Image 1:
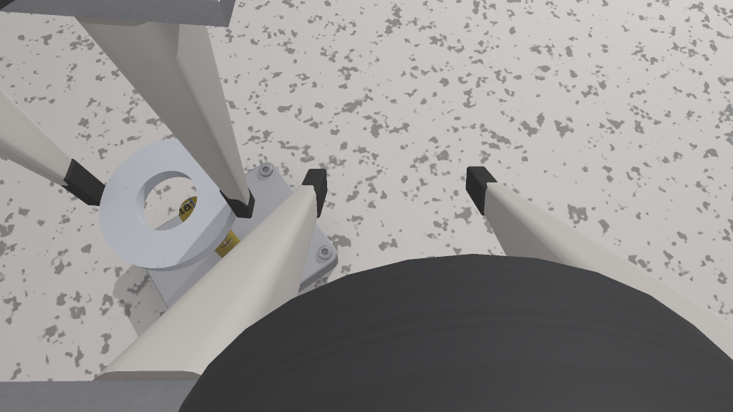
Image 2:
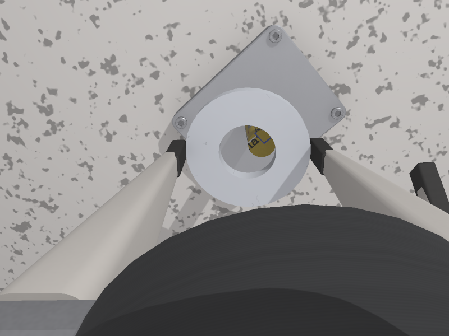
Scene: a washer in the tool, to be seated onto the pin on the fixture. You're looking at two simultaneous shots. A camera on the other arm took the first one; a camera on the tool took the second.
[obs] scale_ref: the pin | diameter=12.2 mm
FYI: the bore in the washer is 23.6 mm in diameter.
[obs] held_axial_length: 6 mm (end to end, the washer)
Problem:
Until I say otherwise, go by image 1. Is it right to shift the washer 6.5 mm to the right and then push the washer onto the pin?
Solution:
Not yet. Tilt the washer's back end 4.7 degrees to the right and 2.3 degrees toward the top of the picture, pivoting on its leading end. Then make that move, and push it straight on.
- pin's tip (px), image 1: [194, 210]
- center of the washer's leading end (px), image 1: [173, 205]
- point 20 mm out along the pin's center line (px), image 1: [174, 189]
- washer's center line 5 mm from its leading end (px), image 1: [167, 200]
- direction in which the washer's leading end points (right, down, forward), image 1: [0.08, 0.33, 0.94]
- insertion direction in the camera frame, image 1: [0.00, 0.37, 0.93]
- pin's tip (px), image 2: [261, 144]
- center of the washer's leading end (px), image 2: [247, 147]
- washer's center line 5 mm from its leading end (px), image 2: [247, 152]
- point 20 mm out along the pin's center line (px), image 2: [266, 159]
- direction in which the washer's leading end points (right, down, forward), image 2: [0.09, -0.41, 0.91]
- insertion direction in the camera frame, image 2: [0.01, -0.37, 0.93]
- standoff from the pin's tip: 4.4 mm
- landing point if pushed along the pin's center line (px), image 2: [247, 144]
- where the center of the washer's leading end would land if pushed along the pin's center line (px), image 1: [178, 209]
